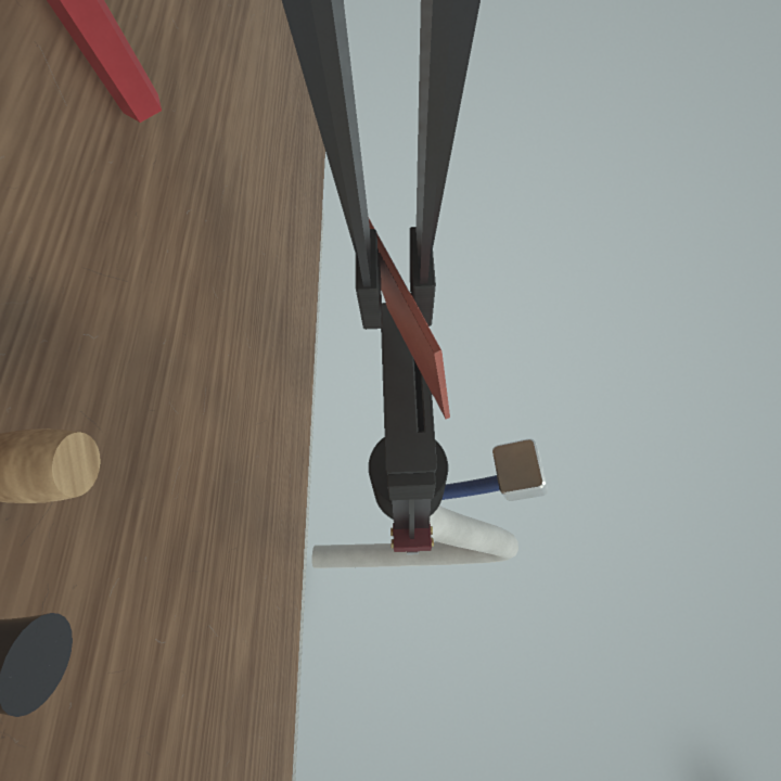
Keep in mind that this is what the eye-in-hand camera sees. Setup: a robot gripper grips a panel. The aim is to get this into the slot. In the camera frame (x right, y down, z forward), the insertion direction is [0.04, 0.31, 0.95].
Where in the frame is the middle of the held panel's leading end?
(417, 360)
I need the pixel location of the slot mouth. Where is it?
(417, 368)
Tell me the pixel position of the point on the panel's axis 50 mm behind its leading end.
(404, 311)
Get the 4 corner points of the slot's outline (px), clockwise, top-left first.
(411, 311), (416, 310), (424, 431), (418, 431)
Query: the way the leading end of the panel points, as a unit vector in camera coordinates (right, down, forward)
[0.16, 0.30, 0.94]
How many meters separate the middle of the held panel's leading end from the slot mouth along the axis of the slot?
0.0127 m
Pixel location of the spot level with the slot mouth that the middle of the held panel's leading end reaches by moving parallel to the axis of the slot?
(416, 369)
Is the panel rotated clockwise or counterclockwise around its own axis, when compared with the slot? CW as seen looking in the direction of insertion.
counterclockwise
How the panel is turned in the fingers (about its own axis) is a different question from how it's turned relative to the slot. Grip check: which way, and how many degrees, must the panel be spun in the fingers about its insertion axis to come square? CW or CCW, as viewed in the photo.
CW 22°
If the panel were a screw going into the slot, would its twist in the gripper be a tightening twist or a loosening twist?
It would be a loosening twist of 22 degrees.
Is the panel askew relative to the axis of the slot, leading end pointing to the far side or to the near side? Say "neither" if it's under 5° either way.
neither
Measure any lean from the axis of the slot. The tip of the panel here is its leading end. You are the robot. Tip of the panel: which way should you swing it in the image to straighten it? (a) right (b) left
b
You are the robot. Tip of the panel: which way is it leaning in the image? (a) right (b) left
a
